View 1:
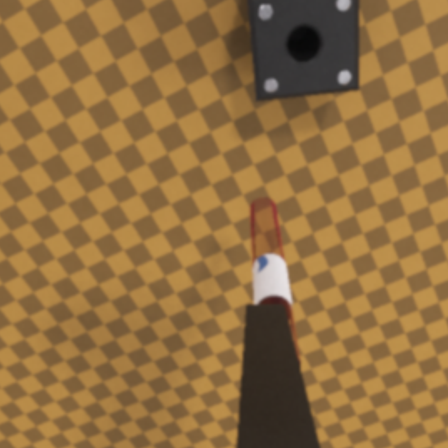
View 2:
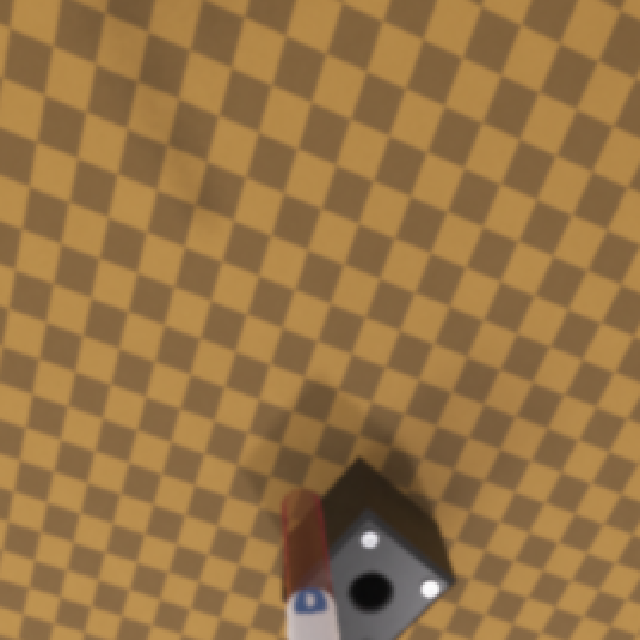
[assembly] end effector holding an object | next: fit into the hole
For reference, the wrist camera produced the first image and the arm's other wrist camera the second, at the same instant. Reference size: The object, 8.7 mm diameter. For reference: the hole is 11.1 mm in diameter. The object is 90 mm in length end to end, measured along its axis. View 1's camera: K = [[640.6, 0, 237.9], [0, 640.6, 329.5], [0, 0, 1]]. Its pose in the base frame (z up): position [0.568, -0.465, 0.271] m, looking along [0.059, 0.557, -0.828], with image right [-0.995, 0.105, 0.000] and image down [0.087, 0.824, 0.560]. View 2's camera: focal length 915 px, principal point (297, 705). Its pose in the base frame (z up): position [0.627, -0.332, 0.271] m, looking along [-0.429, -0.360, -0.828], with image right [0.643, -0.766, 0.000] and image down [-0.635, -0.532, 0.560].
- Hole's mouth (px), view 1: (303, 45)
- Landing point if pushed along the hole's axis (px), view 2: (300, 450)

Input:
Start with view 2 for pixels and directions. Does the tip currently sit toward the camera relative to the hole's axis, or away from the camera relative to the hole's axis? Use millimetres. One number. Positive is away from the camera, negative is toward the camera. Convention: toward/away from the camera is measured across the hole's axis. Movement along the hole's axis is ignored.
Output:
-42

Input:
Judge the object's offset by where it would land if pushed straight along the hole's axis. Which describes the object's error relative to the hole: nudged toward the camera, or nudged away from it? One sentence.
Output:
It's nudged toward the camera.
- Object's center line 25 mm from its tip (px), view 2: (306, 557)
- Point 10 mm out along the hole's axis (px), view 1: (306, 51)

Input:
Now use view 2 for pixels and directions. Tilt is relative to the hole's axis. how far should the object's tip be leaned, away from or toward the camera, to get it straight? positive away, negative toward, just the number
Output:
+3°

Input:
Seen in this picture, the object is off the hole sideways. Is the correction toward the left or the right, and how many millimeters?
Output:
Toward the right, 15 mm

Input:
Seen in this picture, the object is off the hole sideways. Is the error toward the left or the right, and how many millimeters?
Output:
Toward the left, 15 mm
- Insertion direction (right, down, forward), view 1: [0.00, -0.56, 0.83]
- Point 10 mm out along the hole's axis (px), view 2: (373, 610)
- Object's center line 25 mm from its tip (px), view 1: (266, 239)
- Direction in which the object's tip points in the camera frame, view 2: [-0.04, -0.59, 0.80]
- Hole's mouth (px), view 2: (371, 593)

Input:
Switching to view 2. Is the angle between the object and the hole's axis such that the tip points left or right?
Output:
Left
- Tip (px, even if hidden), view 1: (263, 208)
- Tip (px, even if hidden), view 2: (301, 504)
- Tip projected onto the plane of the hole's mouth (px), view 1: (259, 169)
